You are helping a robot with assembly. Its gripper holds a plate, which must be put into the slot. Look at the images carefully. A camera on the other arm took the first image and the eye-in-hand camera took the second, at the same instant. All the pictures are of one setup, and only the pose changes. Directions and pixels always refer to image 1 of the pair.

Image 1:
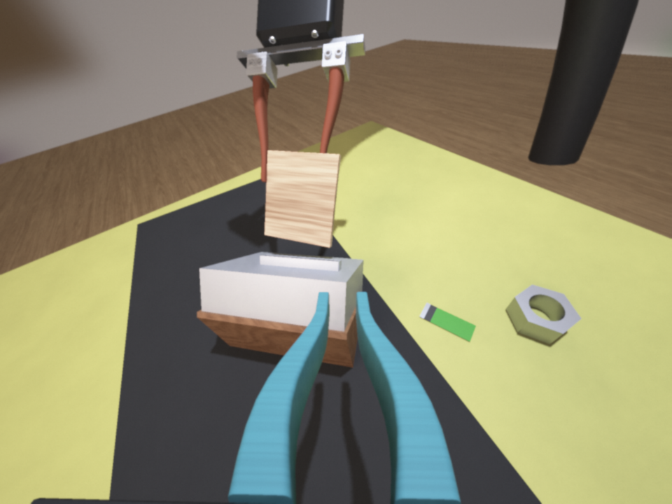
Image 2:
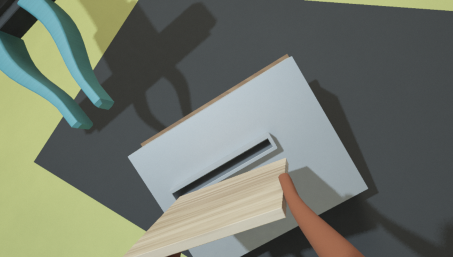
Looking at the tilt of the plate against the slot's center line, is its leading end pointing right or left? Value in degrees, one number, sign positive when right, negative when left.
-3
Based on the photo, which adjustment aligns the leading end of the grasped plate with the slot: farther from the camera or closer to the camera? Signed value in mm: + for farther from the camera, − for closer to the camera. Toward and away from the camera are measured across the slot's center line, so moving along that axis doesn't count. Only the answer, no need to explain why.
-6.6
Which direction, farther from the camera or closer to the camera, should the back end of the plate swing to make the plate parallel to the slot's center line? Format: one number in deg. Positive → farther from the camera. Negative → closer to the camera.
6
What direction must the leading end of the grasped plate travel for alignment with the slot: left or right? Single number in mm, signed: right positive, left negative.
2.9
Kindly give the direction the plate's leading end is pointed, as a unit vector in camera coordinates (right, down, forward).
[-0.11, 0.96, 0.24]
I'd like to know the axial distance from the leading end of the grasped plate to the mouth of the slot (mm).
13.4 mm

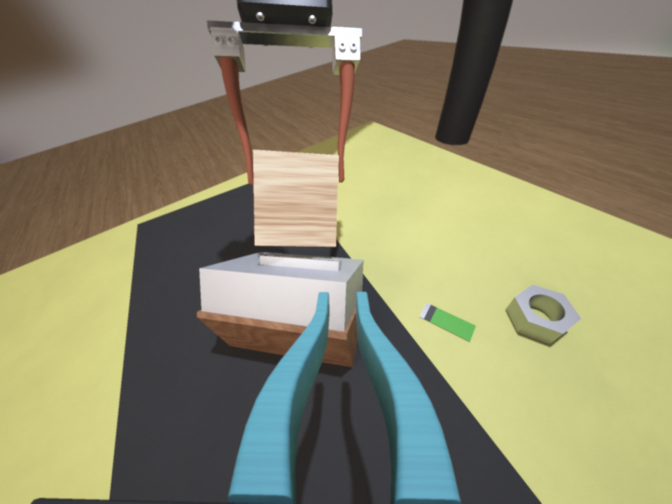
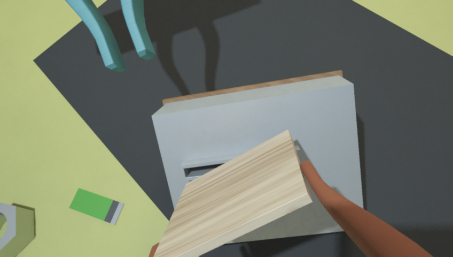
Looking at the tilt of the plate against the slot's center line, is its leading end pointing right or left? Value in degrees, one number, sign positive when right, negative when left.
0
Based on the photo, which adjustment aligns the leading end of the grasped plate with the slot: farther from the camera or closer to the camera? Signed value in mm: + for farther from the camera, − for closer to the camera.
7.1
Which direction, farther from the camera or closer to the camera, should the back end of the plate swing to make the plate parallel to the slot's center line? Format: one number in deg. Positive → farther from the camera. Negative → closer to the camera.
0
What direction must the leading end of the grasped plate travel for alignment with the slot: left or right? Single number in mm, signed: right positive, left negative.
3.1
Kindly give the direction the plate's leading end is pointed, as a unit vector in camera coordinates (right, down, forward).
[-0.03, 0.99, 0.15]
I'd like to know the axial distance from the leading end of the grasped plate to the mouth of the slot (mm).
10.8 mm

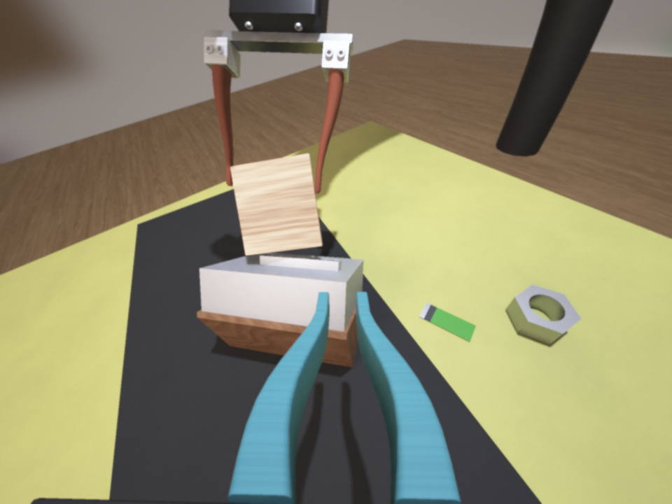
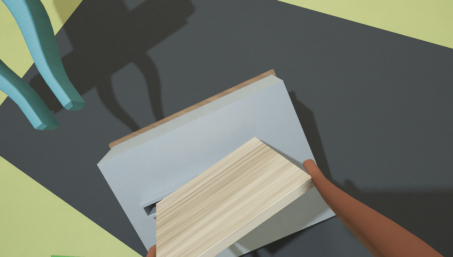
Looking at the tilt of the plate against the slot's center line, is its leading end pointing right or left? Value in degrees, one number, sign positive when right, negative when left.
9
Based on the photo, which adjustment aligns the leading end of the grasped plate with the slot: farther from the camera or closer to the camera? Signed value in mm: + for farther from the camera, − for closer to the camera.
4.1
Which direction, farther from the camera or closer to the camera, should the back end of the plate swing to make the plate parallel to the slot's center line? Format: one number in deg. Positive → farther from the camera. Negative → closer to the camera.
-4
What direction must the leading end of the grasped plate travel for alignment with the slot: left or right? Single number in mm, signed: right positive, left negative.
13.0
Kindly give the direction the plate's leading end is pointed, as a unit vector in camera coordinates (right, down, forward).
[0.13, 0.98, 0.11]
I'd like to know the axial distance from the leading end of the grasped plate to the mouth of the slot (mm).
6.4 mm
